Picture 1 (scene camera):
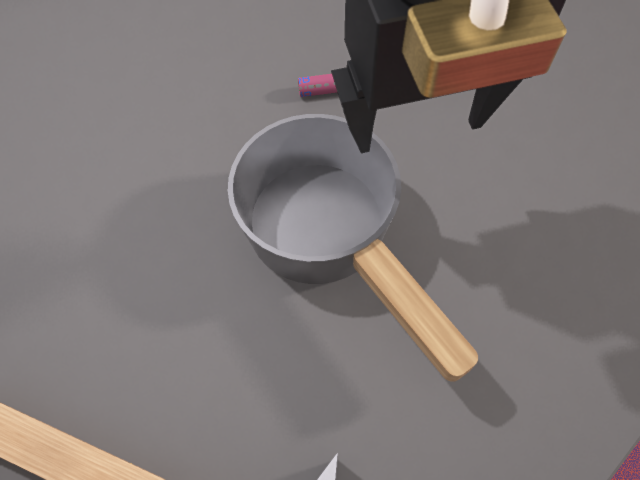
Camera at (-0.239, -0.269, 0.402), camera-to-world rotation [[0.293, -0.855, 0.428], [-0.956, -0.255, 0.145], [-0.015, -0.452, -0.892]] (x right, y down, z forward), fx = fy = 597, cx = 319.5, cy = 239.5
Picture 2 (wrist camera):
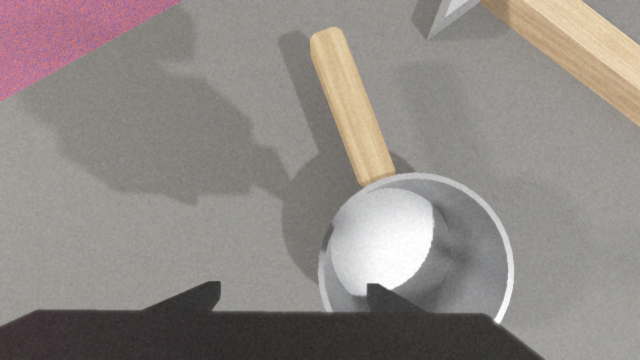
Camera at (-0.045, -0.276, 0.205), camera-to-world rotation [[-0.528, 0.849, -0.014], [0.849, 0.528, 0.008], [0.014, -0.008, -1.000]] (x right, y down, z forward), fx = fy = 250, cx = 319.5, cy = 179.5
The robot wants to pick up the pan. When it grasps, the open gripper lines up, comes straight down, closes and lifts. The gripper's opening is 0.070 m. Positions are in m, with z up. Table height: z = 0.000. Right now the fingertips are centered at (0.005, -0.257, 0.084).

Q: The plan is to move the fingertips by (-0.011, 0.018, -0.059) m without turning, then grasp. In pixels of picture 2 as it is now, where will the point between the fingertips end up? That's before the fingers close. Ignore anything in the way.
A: (330, 255)

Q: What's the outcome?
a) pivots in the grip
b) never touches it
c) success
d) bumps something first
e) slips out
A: c

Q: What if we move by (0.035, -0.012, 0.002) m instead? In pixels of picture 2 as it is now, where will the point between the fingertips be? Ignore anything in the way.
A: (233, 341)

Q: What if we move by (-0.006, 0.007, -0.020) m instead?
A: (313, 272)
